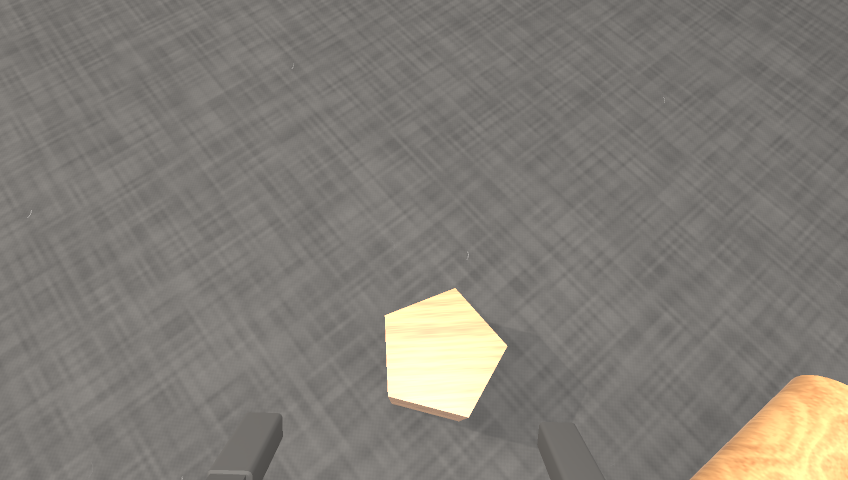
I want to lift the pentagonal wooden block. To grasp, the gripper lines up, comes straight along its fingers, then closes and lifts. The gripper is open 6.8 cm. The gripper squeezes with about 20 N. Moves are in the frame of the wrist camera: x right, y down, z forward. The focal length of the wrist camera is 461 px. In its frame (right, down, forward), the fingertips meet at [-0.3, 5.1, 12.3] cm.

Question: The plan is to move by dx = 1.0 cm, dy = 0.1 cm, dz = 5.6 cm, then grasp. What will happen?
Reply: It's held firmly, and lifts cleanly.

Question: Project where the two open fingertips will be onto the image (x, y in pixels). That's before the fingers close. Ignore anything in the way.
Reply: [351, 370] and [526, 376]

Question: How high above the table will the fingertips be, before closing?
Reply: 2.6 cm

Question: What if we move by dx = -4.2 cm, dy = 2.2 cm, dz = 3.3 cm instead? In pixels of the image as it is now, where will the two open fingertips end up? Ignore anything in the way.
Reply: [189, 451] and [390, 458]

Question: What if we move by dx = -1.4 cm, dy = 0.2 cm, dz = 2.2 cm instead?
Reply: [261, 403] and [477, 410]

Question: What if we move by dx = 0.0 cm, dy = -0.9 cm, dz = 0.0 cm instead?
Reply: [283, 390] and [537, 398]

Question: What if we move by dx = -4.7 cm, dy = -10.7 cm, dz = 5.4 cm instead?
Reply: [203, 90] and [381, 98]

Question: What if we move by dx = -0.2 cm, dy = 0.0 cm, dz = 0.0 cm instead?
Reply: [274, 425] and [529, 434]

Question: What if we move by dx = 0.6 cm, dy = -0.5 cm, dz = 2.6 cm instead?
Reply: [326, 378] and [536, 385]

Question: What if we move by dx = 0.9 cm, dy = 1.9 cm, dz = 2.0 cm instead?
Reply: [330, 460] and [549, 467]

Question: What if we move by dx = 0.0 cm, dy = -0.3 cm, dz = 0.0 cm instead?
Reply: [283, 416] and [537, 424]
